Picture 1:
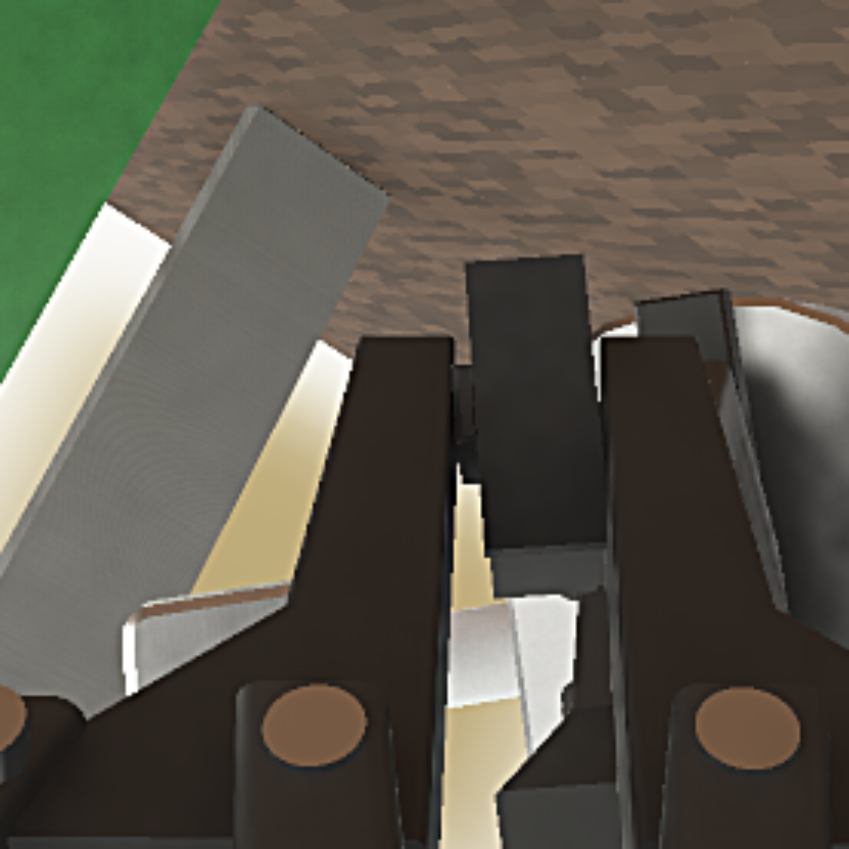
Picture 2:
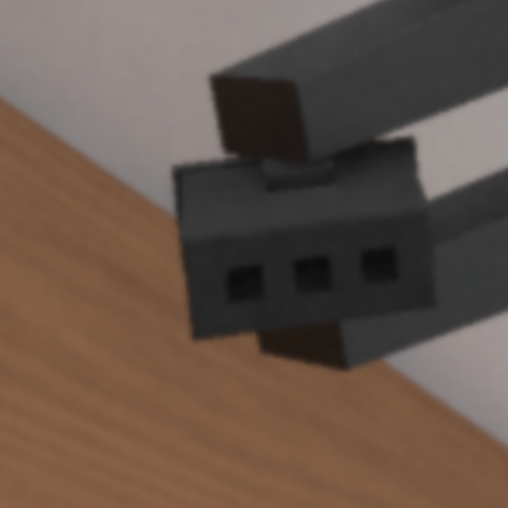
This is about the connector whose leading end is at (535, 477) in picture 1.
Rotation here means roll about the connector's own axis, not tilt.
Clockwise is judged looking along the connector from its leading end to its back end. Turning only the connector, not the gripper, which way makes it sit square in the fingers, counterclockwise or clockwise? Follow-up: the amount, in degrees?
4.2° counterclockwise
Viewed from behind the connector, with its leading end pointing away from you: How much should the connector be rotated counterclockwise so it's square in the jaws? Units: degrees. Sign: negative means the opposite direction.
-4.2
